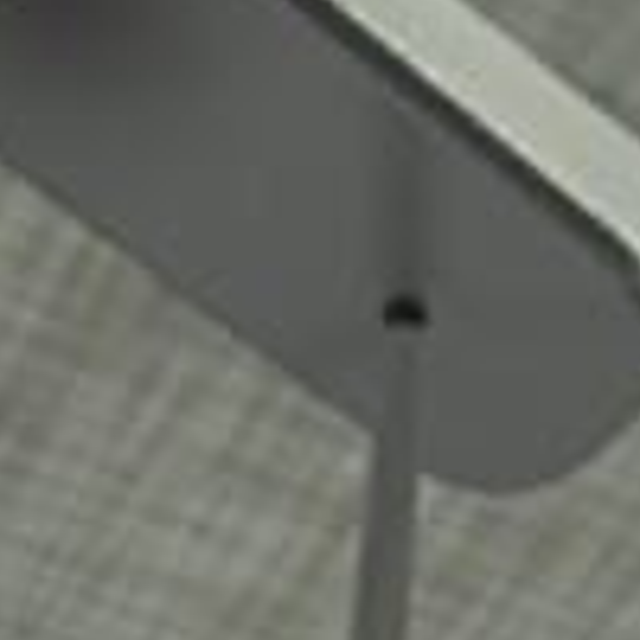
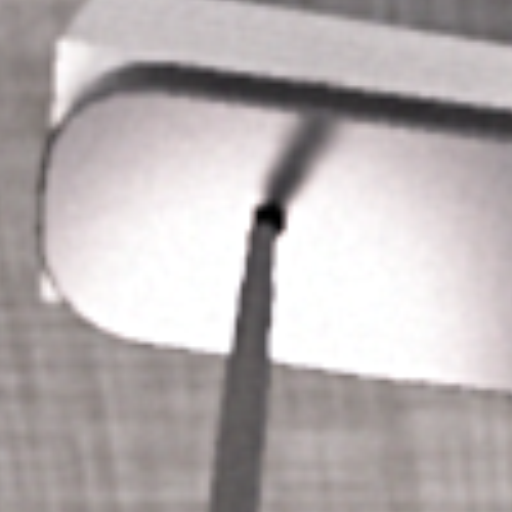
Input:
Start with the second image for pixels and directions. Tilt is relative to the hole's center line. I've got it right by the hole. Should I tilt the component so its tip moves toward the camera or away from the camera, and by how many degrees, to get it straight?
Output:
Tip away from the camera, 2°

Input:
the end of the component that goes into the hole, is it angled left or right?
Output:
left

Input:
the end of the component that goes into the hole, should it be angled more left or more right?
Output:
right
